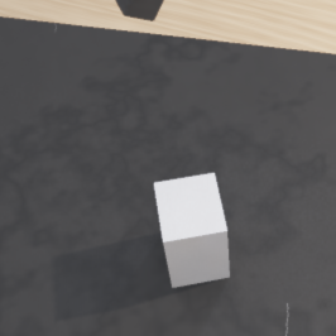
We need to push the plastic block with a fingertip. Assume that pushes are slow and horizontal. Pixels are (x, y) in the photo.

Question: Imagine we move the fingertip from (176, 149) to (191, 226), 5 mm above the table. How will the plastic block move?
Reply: It slides along with almost no turn.
